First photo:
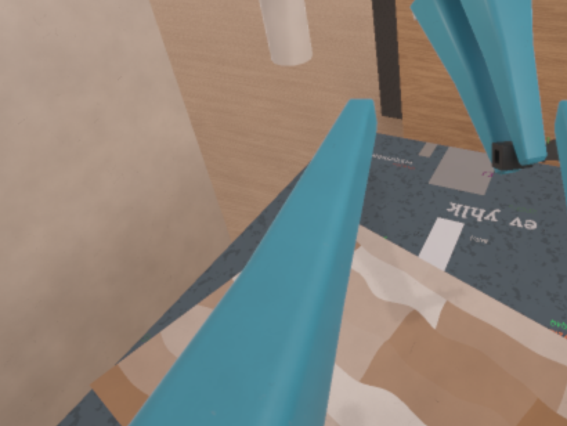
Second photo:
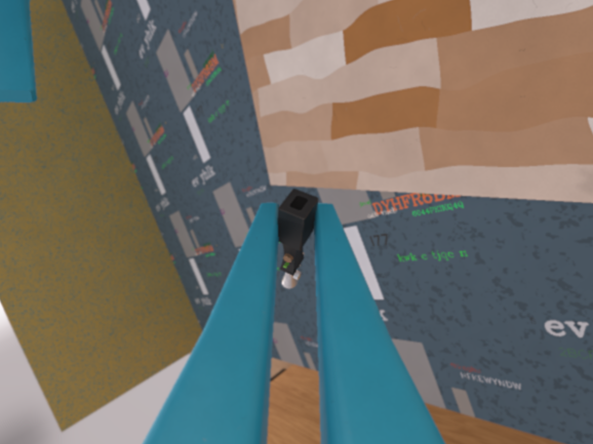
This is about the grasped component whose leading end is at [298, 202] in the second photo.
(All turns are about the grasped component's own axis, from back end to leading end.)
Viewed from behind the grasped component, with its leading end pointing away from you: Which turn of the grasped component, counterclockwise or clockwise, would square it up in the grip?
clockwise
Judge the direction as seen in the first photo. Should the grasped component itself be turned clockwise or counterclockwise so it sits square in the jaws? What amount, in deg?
counterclockwise, 26°
